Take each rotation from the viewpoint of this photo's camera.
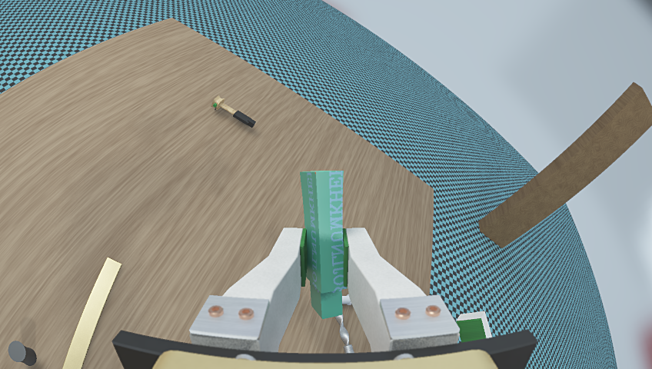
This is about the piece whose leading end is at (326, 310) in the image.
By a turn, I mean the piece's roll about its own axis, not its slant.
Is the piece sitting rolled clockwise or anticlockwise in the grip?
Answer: anticlockwise
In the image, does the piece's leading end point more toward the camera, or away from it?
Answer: away
